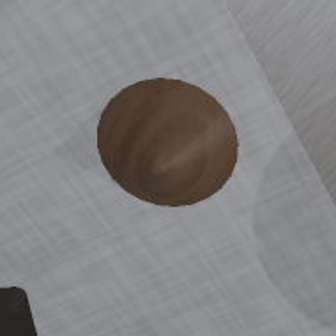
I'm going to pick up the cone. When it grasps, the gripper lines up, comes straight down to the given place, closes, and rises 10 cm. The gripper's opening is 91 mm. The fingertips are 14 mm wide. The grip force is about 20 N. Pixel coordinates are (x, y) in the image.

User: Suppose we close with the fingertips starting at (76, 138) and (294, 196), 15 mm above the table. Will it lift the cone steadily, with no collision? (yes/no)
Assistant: no
